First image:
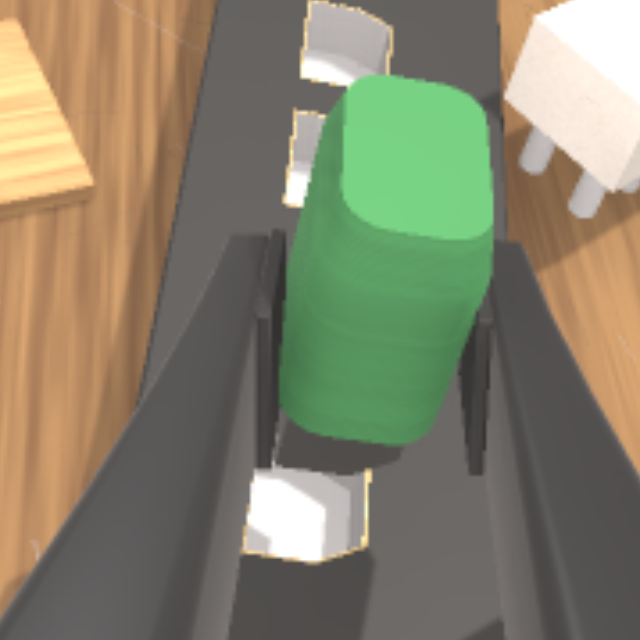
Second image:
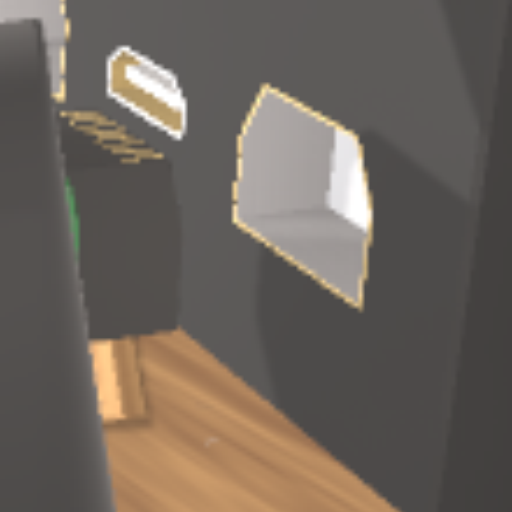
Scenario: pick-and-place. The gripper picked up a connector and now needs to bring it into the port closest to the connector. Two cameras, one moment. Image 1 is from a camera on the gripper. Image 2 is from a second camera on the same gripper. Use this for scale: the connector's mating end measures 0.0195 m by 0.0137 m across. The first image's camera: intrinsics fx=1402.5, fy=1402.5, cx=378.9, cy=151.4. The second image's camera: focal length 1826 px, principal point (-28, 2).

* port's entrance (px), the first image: (310, 486)
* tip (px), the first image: (338, 404)
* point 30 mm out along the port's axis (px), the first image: (362, 336)
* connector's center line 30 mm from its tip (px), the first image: (396, 218)
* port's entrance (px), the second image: (301, 187)
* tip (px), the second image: (129, 209)
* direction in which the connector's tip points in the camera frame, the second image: [0.93, -0.06, 0.37]
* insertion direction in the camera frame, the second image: [0.91, -0.06, 0.41]
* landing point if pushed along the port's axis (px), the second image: (302, 187)
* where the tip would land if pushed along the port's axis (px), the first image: (309, 486)
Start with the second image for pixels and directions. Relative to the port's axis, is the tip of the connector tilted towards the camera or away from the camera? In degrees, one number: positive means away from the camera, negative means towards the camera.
-2.6
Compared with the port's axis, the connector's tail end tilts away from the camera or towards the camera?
away
